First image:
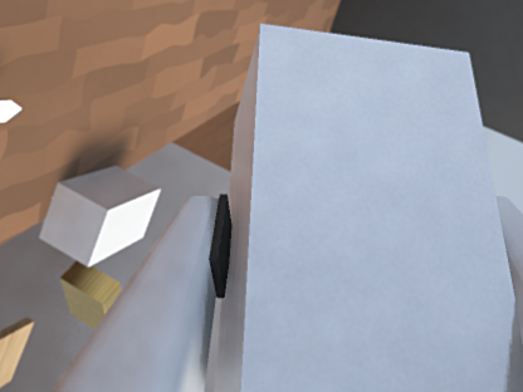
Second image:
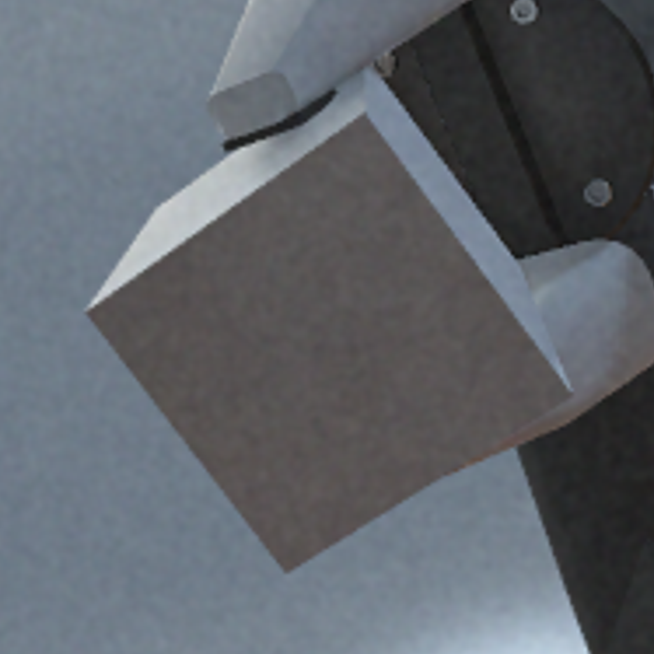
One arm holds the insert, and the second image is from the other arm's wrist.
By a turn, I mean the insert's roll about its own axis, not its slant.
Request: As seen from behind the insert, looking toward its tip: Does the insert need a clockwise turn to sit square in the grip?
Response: no
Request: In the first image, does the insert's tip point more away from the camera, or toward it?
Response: away
